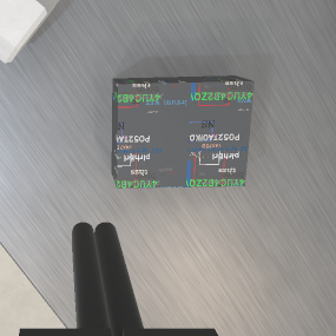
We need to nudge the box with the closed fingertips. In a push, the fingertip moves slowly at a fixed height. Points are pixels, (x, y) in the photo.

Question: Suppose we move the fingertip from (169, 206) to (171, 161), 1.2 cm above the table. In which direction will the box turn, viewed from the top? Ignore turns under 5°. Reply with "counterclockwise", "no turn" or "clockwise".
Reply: no turn
